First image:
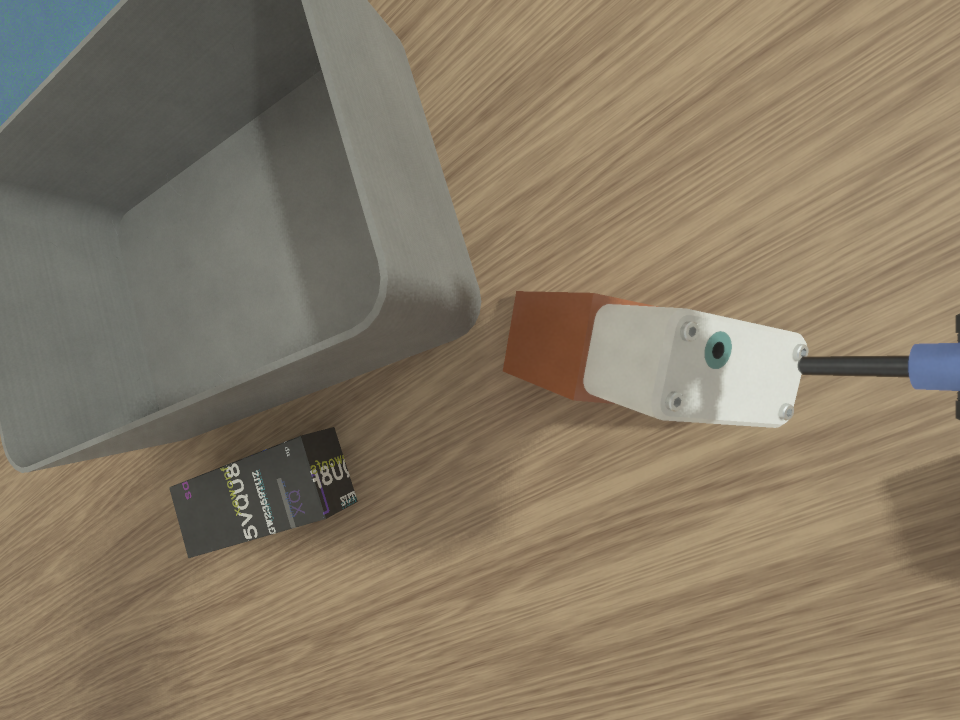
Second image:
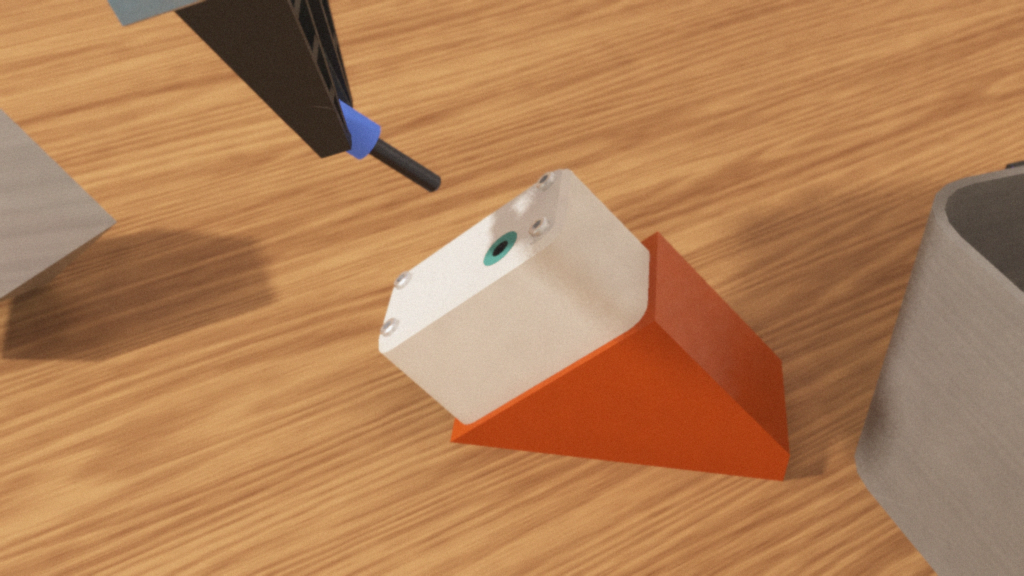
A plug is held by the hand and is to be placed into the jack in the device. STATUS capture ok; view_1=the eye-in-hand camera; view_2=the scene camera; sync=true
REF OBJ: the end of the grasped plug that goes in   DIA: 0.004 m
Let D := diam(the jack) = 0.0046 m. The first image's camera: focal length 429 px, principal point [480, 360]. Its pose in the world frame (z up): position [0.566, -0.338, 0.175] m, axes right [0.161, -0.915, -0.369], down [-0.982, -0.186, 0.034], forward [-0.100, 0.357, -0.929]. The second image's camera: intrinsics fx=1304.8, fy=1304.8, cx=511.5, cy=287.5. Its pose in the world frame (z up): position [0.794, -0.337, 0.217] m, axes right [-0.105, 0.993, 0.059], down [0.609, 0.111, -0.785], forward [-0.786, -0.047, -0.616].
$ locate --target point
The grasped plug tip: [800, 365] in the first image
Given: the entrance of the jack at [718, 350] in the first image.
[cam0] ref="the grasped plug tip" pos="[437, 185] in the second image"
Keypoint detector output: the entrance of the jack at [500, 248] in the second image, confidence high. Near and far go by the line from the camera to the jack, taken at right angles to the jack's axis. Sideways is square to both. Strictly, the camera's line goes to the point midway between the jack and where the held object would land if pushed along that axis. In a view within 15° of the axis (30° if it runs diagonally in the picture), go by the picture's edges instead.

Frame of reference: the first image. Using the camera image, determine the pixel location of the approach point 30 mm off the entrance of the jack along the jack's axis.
[856, 371]

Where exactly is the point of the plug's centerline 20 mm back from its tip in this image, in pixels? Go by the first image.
[932, 366]

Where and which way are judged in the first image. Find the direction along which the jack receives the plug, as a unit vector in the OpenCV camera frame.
[-0.39, -0.16, 0.91]

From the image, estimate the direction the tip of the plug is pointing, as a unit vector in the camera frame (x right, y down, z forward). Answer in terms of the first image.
[-0.51, 0.00, 0.86]

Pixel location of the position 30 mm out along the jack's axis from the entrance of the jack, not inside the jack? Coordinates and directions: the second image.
[403, 155]

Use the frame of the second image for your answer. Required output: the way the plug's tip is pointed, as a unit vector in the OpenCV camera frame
[0.75, 0.46, 0.47]

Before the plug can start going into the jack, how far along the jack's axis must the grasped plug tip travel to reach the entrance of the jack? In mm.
20.0 mm

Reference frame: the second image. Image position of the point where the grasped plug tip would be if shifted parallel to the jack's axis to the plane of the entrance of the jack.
[500, 246]

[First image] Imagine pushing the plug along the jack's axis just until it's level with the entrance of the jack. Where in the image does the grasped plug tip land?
[717, 352]

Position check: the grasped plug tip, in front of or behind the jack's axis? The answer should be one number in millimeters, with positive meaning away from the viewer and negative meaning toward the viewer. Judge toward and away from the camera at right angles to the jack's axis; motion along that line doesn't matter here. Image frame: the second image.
0.5

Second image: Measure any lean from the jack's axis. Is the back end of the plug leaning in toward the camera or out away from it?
toward

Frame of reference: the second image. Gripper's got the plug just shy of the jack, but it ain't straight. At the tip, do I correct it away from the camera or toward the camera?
Toward

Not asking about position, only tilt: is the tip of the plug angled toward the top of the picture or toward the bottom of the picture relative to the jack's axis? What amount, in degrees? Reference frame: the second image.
Up, 11°
